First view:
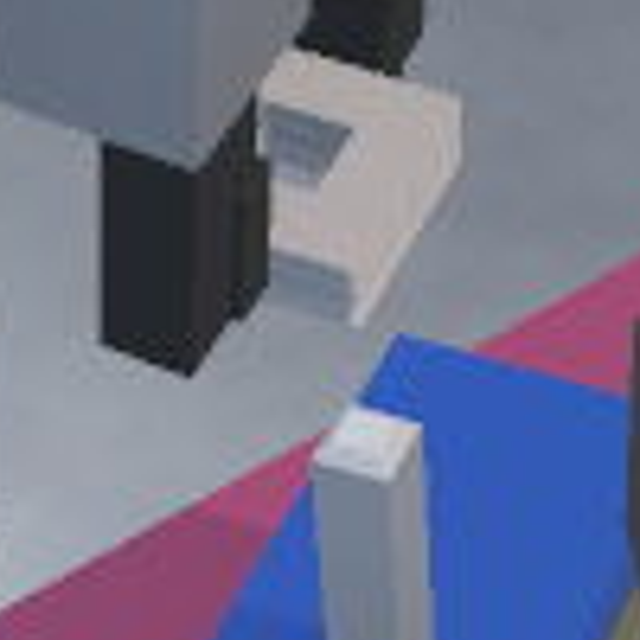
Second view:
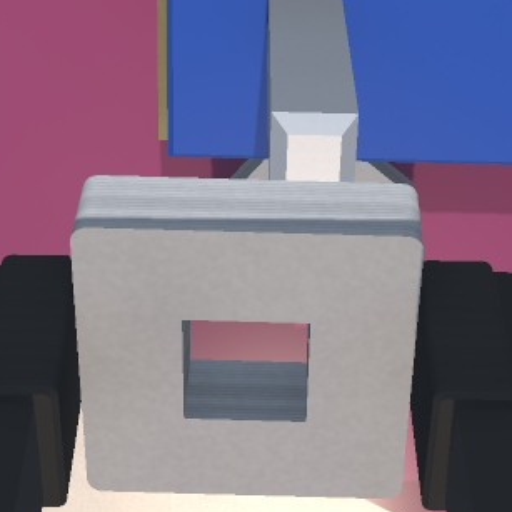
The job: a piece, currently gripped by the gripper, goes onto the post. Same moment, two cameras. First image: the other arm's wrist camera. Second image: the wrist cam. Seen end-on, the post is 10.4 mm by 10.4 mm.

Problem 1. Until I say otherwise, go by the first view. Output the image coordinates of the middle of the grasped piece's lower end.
(288, 203)
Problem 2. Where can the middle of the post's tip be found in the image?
(365, 430)
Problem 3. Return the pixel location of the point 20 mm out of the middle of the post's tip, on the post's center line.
(356, 310)
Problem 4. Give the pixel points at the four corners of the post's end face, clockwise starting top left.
(352, 406), (399, 419), (378, 455), (330, 441)
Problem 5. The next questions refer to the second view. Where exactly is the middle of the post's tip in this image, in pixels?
(313, 159)
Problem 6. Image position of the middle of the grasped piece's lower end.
(248, 313)
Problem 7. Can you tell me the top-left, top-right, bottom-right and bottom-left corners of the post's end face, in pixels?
(287, 134), (341, 135), (338, 184), (285, 183)
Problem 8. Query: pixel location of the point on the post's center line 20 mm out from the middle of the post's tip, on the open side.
(319, 239)
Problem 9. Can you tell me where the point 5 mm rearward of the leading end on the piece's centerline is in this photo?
(247, 346)
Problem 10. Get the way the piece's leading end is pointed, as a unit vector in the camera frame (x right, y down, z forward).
[0.01, -0.58, 0.82]
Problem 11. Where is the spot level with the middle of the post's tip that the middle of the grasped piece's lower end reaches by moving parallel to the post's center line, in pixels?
(251, 130)
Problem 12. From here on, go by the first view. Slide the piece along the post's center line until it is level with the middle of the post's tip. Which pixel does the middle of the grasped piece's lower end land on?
(312, 464)
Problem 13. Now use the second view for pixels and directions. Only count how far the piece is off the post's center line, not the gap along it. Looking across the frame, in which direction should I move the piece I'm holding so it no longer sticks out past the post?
To the right.
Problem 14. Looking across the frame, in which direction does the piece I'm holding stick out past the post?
To the left.
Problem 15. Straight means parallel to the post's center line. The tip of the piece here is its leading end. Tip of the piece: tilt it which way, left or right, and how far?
2° to the left
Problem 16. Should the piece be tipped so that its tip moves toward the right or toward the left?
Its tip should move toward the left.
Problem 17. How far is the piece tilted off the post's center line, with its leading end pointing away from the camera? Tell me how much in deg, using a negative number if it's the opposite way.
-5
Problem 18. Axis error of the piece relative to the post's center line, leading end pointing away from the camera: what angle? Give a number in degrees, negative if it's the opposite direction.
-5
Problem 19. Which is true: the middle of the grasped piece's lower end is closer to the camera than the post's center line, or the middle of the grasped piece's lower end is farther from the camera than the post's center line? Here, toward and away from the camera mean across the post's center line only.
closer
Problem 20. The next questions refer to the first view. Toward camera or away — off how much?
5 mm toward the camera.
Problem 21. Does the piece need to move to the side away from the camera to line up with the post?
Yes
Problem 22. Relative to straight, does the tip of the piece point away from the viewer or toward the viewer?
away
